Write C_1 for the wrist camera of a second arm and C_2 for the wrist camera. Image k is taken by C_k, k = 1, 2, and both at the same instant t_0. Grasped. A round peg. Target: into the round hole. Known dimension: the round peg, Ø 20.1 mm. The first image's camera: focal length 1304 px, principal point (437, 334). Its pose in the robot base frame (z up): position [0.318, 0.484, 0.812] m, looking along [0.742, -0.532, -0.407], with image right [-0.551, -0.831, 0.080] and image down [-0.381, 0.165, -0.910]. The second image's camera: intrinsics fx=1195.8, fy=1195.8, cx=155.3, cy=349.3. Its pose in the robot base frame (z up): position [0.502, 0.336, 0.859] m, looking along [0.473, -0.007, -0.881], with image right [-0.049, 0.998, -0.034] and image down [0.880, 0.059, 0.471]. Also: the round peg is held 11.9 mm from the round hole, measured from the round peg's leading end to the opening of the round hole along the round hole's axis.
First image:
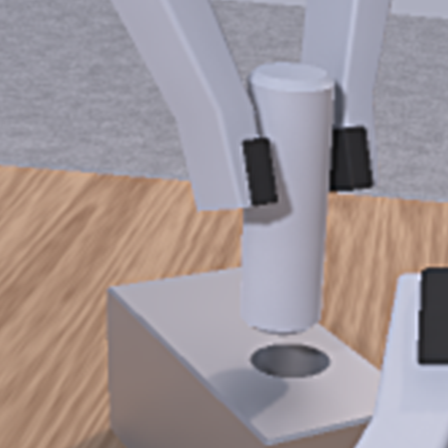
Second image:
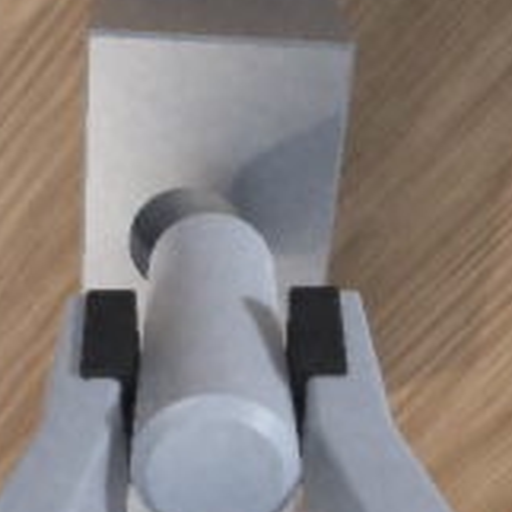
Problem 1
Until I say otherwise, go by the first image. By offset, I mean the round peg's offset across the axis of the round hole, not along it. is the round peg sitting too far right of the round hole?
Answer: no
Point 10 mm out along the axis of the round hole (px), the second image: (186, 266)
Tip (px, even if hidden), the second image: (210, 266)

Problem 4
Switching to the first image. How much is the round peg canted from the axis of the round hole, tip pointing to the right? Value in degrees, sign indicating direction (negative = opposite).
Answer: -1
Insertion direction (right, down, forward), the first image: [-0.08, 0.91, 0.41]
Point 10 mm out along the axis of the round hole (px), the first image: (291, 324)
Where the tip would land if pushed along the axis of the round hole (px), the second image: (210, 238)
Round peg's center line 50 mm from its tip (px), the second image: (214, 421)
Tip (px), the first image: (280, 321)
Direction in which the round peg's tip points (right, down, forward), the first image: [-0.09, 0.90, 0.42]

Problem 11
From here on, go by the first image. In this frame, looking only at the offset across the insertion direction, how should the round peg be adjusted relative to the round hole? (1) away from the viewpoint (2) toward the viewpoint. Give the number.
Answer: 1

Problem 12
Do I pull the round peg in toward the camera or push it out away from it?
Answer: Push it out away from the camera, 3 mm.
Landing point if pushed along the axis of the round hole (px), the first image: (278, 364)
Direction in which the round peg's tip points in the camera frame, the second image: [0.03, -0.45, 0.89]
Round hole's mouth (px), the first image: (290, 360)
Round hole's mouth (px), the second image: (187, 242)

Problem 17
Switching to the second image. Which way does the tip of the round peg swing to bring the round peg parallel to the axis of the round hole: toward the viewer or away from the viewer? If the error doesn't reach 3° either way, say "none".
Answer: none
